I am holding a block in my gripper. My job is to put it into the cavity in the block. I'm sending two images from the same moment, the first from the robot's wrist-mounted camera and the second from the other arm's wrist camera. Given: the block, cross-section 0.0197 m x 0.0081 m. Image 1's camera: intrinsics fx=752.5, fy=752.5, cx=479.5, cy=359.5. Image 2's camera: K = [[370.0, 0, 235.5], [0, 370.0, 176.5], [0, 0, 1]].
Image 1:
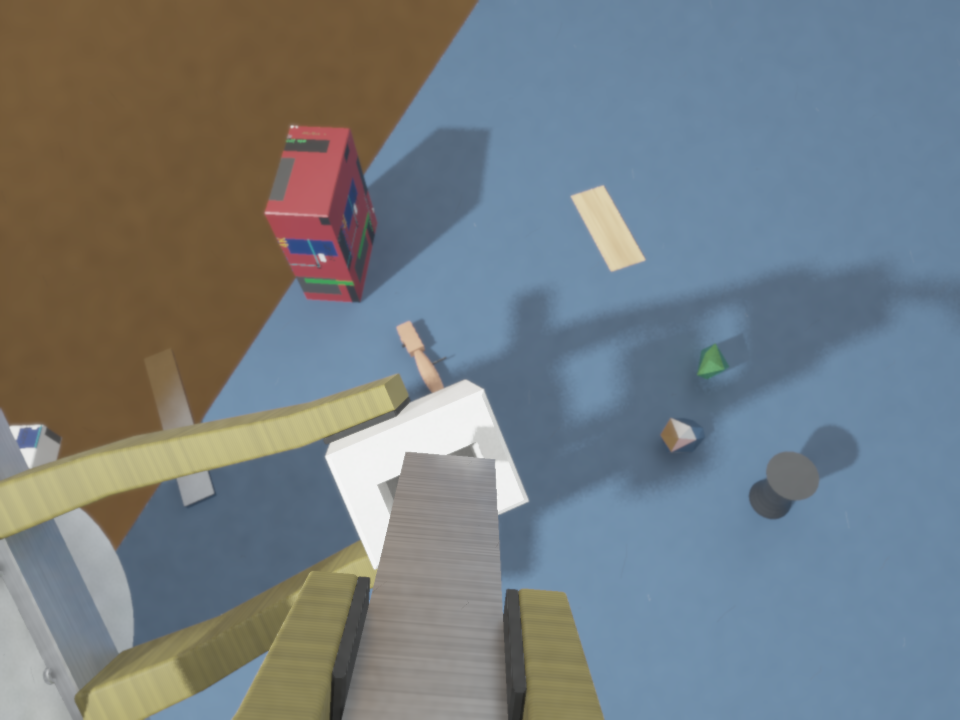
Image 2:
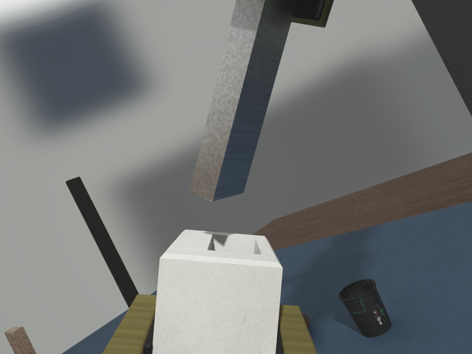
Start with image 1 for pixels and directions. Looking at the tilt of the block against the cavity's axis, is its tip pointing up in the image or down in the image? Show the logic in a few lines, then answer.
Tip at (448, 471)
50 mm back along its center line: (436, 606)
If it were straight, that would be at (480, 531)
The difference has a component of 76.9 px down in the image
At about 6.33 px/mm, that's 76.9 / 6.33 = 12.1 mm
Its tail end leans asin(12.1 / 50) = 14° that way, so its tip points up in the image
So: Up
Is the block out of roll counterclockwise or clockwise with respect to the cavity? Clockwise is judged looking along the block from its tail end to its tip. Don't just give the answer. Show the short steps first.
Across its tip, its midline runs from (404, 467) to (493, 475)
Matched to the cavity, that would run from (407, 486) to (490, 456)
So it's rolled about 27° clockwise
So: Clockwise
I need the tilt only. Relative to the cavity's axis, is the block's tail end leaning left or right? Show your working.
Tip at (448, 471)
50 mm back along its center line: (436, 606)
If it were straight, that would be at (480, 531)
The difference has a component of 43.2 px left
At about 6.37 px/mm, that's 43.2 / 6.37 = 6.8 mm
Its tail end leans asin(6.8 / 50) = 8° that way, so its tip points right
So: Left
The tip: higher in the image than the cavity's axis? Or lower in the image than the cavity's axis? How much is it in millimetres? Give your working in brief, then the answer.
Tip at (448, 471), cavity at (438, 489)
Gap along the axis ≈ 14.3 mm
Pushed straight in, it lands at (442, 460)
Its miss has a component of 29.6 px up in the image
Scale that way ≈ 4.14 px/mm
Offset = 29.6 / 4.14 = 7.1 mm
So: Higher, 7.1 mm
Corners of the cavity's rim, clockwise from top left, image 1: (376, 484), (477, 441), (499, 495), (399, 539)
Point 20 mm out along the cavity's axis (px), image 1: (446, 509)
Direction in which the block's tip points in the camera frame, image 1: [0.00, -0.28, 0.96]
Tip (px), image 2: (217, 193)
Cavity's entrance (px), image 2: (234, 243)
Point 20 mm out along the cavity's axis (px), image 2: (239, 176)
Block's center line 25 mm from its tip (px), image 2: (238, 113)
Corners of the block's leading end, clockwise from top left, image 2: (189, 192), (222, 185), (243, 193), (212, 202)
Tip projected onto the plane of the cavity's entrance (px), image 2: (214, 239)
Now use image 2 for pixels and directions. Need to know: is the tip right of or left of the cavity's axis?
Left
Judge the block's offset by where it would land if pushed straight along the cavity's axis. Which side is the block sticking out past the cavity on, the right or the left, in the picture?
left
